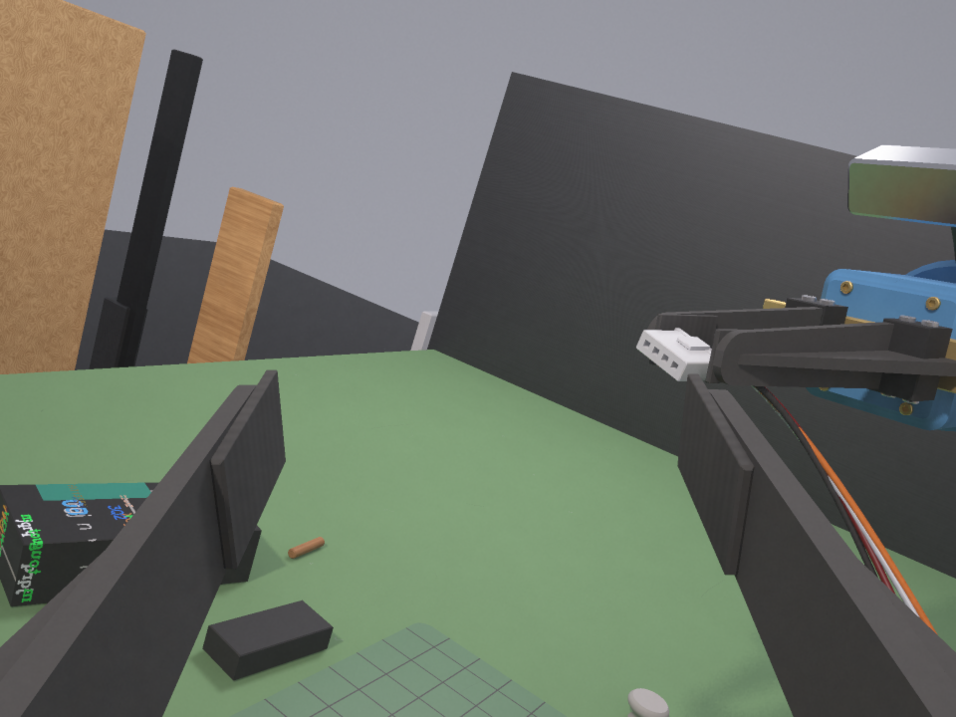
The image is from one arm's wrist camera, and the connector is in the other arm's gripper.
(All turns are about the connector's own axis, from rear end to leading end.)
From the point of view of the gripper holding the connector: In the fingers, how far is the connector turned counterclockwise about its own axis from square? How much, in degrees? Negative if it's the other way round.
16.9
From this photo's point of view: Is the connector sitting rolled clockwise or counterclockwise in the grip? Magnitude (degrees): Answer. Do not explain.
clockwise, 16.9 degrees
